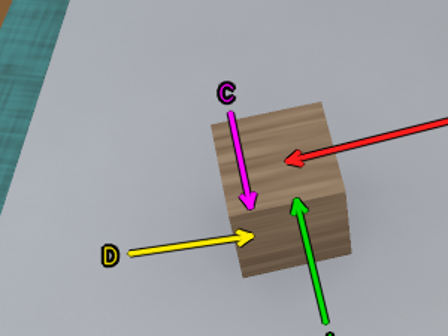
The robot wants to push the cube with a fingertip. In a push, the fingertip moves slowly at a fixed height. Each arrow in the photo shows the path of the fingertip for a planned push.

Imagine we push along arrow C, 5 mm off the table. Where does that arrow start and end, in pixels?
From [230, 113] to [250, 207]

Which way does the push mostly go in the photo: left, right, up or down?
down

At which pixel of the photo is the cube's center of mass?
[282, 190]

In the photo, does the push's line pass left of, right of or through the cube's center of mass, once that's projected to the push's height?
Left of it

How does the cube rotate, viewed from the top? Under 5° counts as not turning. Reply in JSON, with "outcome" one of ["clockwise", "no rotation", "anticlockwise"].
{"outcome": "anticlockwise"}
